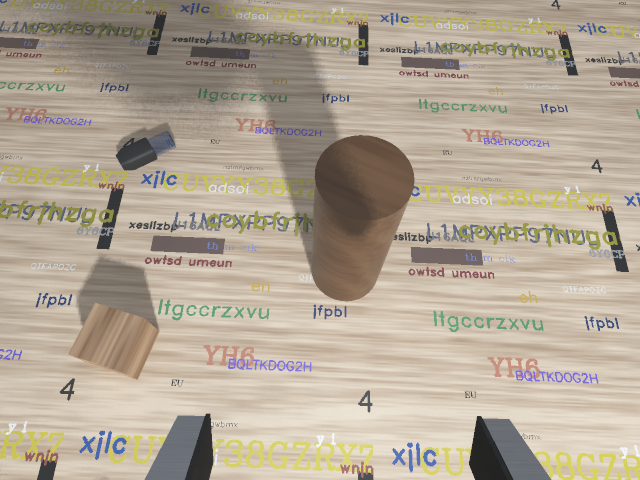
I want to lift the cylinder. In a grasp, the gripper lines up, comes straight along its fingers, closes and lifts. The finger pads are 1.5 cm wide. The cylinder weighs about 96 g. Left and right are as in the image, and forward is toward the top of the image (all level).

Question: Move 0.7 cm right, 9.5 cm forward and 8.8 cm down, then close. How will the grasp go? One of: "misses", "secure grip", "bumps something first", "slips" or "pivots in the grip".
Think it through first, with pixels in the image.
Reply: Open fingertips: (275, 237) and (403, 240)
Their height above the table: 6.9 cm
Way in: clear.
The fingers overlap it by 2.2 cm from their tips.
Width at the pads: 4.0 cm
Once gripped, the pads press on it about 20° from head-on.
Weight: about 96 g
Center of mass: (352, 231)
The pads can hold that.
Answer: secure grip

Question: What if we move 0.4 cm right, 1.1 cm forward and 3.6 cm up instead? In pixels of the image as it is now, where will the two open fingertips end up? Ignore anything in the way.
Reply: (203, 367) and (545, 371)

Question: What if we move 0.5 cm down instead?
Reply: (215, 438) and (466, 440)

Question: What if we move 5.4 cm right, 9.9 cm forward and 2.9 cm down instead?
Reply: (387, 166) and (548, 170)

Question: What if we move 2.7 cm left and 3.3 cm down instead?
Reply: (142, 442) and (352, 444)

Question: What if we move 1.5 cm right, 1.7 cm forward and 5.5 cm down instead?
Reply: (284, 395) and (458, 397)

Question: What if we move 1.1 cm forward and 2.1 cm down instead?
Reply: (228, 401) and (444, 403)

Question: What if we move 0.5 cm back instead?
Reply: (210, 458) and (474, 460)
